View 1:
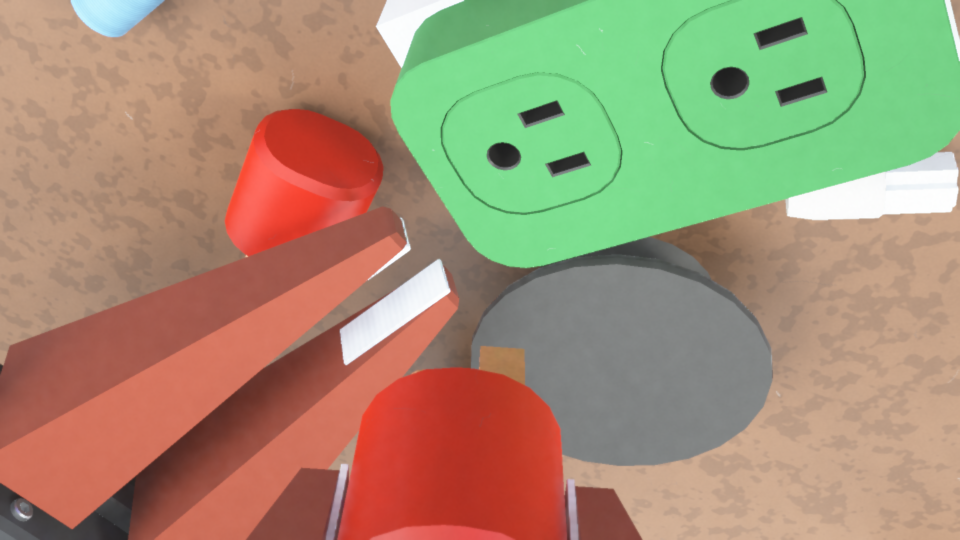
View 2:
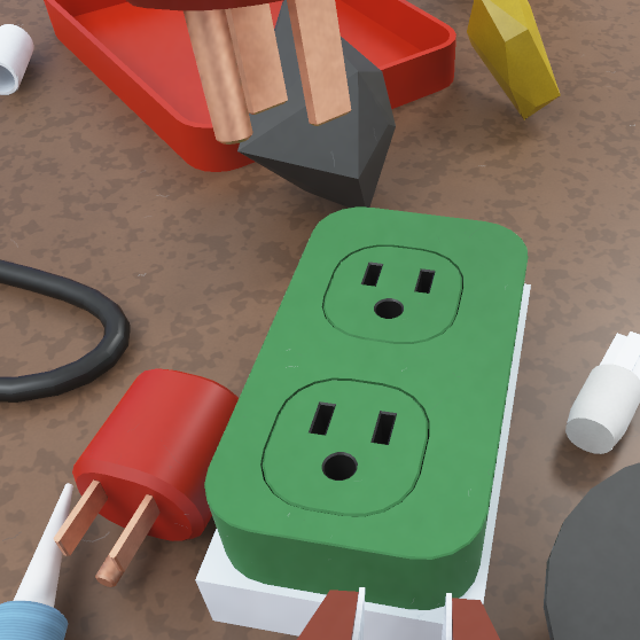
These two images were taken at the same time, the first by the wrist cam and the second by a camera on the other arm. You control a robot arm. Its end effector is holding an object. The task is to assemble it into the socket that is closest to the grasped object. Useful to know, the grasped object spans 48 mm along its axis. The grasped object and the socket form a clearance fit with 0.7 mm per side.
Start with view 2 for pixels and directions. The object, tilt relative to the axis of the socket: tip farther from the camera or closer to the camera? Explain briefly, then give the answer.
If it were straight, the object would be seen about 61° from end-on
It's seen about 75° from end-on
Its back end leans 75 - 61 = 14° farther from the camera, so its tip points closer to the camera
Answer: Closer
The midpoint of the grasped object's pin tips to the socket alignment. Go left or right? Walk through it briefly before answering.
Tip at (270, 125), socket at (347, 442)
Gap along the axis ≈ 66.0 mm
Pushed straight in, it lands at (316, 438)
Its miss has a component of 30.1 px left
Scale that way ≈ 5.11 px/mm
Offset = 30.1 / 5.11 = 5.9 mm
Answer: Right
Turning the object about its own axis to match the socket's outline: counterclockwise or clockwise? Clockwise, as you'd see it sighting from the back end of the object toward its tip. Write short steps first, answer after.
Across its tip, its midline runs from (221, 145) to (314, 107)
Matched to the socket, that would run from (247, 146) to (289, 106)
So it's rolled about 30° clockwise
Answer: Counterclockwise
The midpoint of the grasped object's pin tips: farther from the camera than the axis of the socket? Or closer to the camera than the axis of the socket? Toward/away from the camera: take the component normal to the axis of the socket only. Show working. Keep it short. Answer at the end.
View 2: tip at (270, 125), socket at (347, 442)
View 1: tip at (464, 383), socket at (530, 147)
Let g be the gap along the axis, d the offset away from view 2's camera, and s the offset to the right in view 2
s ≈ -5.9 mm
In view 2 it looks 42.6 mm out along the axis: 0.62 g + 0.78 d + 0.02 s = 42.6
In view 1 it looks 35.4 mm out along the axis: 0.6 g - 0.64 d + 0.48 s = 35.4
Solving: g = 66.1 mm, d = 2.2 mm
Answer: Farther
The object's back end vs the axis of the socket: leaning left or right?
Left
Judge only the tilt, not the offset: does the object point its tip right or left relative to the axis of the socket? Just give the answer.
Right
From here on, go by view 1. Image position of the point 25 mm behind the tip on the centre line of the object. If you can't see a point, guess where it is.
(455, 501)
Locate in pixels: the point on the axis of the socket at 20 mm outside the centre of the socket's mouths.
(518, 213)
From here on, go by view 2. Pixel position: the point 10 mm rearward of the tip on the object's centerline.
(252, 42)
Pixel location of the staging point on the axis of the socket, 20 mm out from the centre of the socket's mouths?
(340, 372)
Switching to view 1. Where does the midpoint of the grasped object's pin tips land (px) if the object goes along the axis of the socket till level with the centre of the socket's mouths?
(516, 123)
